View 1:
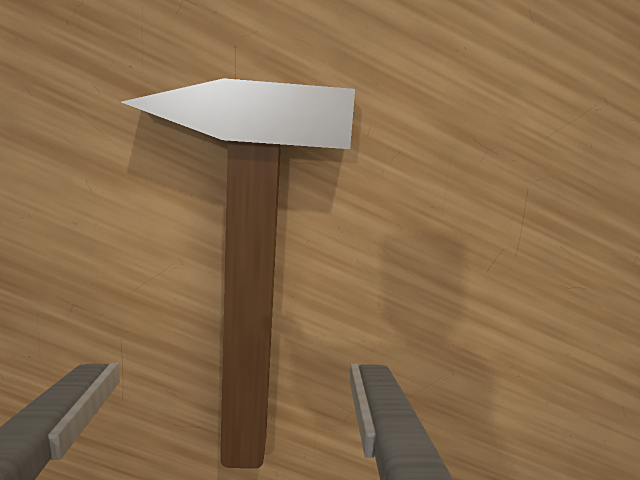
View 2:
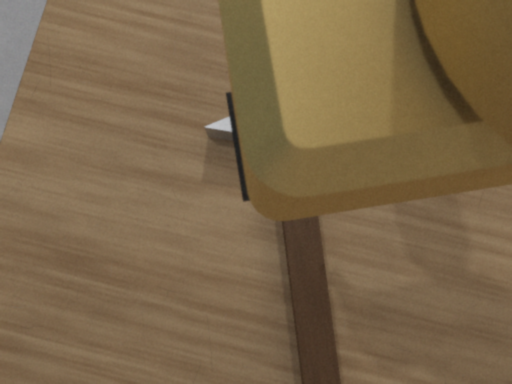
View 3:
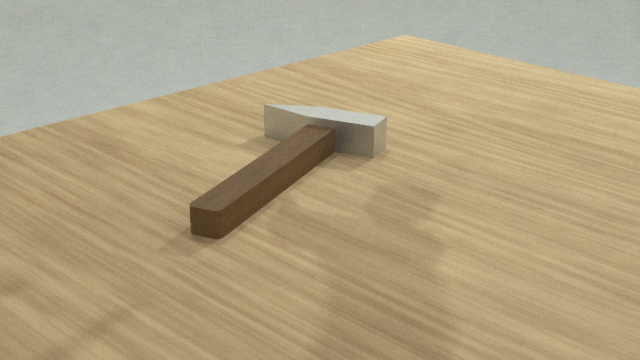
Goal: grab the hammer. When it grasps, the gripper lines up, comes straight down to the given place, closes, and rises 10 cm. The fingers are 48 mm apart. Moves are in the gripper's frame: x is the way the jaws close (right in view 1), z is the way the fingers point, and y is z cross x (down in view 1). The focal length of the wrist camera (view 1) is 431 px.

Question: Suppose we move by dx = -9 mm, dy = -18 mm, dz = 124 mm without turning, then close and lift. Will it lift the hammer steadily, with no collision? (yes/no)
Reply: yes

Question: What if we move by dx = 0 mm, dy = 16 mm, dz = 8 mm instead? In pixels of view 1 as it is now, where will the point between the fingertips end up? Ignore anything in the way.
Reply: (242, 417)

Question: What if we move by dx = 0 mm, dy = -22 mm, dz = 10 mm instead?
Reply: (241, 256)
